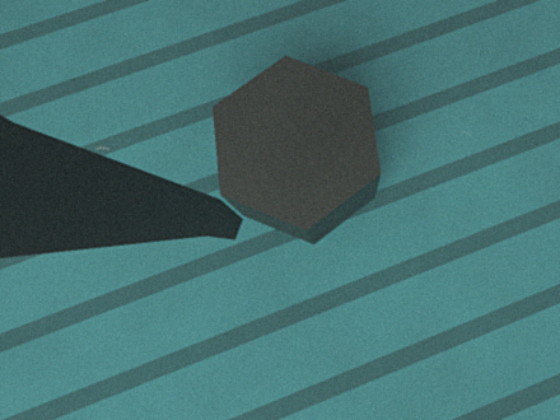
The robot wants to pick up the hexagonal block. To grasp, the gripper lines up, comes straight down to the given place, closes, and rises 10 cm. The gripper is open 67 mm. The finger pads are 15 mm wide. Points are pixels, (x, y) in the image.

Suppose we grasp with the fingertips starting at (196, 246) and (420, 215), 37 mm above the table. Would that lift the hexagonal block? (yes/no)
no
